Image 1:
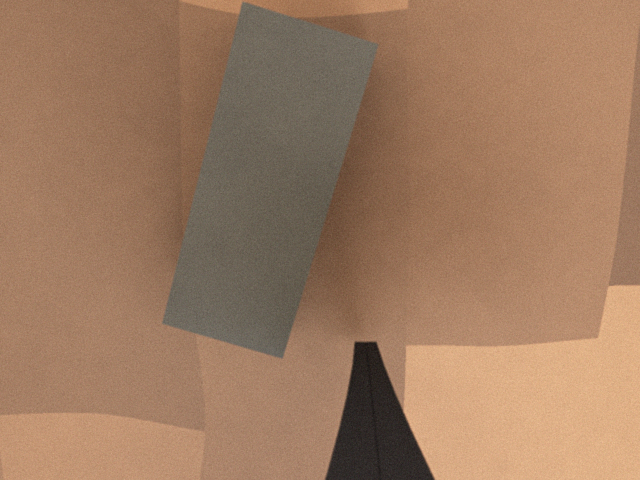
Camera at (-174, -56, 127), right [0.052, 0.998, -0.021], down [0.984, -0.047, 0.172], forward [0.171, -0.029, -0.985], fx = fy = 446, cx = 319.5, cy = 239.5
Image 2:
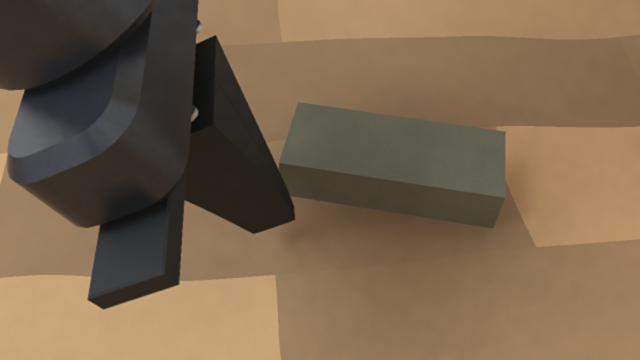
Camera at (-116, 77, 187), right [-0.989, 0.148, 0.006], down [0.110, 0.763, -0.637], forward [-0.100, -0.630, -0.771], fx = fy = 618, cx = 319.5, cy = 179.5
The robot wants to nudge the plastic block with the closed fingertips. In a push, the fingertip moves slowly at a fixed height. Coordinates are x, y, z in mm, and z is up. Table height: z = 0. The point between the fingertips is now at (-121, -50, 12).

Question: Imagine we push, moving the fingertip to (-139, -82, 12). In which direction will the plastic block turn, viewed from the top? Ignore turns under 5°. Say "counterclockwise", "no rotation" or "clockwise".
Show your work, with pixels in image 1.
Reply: The push goes from (363, 359) to (239, 301).
In image 1, it goes mostly left.
The center of mass is at (269, 189).
The push's line passes below the center of mass.
Pushing left, below the center of mass, turns it clockwise.
Answer: clockwise

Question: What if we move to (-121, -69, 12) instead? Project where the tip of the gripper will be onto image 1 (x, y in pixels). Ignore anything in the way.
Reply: (292, 362)

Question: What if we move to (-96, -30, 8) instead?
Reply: (433, 428)
